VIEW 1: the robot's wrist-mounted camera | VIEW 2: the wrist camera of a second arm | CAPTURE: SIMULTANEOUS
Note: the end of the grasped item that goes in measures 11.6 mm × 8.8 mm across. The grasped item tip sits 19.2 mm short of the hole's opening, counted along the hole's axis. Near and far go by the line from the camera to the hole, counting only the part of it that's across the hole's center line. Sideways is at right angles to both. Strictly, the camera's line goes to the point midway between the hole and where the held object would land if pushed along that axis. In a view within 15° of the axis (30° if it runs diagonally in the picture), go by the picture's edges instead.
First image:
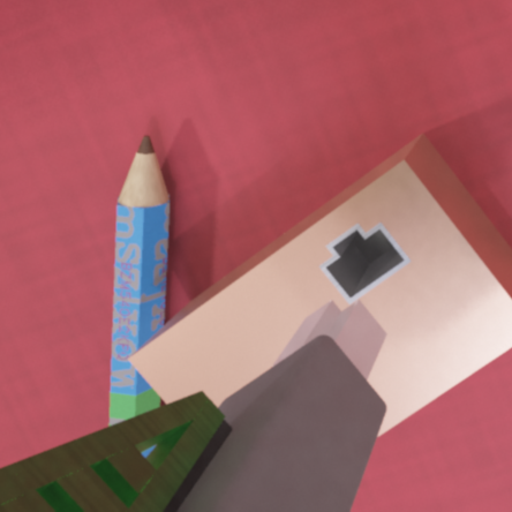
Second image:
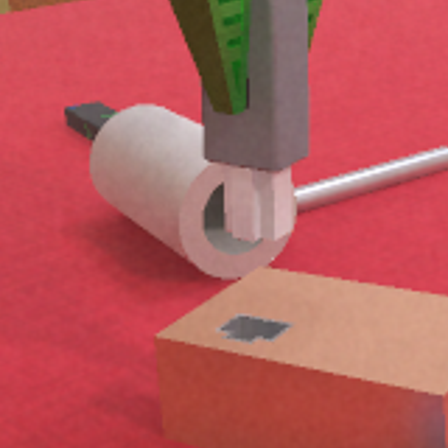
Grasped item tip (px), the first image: [342, 336]
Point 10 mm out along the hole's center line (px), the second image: [251, 280]
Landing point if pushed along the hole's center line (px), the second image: [266, 321]
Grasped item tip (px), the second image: [259, 231]
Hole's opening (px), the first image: [365, 263]

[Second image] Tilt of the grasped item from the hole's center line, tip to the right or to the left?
Left

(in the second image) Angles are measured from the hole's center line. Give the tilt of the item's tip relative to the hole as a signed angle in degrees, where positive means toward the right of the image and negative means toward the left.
-3°
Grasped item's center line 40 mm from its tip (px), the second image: [253, 32]
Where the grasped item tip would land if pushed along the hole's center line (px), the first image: [372, 279]

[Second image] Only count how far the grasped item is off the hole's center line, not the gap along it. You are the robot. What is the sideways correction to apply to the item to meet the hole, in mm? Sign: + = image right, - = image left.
-2.4 mm

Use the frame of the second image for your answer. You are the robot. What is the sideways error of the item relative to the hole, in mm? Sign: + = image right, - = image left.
+2.4 mm
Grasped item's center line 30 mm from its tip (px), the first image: [250, 502]
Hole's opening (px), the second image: [255, 327]

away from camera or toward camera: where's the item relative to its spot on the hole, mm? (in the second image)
away from camera, 2.1 mm

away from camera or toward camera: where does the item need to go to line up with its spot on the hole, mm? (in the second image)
toward camera, 2.1 mm

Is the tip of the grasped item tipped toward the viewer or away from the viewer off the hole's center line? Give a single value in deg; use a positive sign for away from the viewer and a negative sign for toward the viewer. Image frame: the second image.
1

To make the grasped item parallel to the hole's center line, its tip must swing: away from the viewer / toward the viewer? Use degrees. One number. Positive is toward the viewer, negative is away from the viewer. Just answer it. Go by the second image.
1
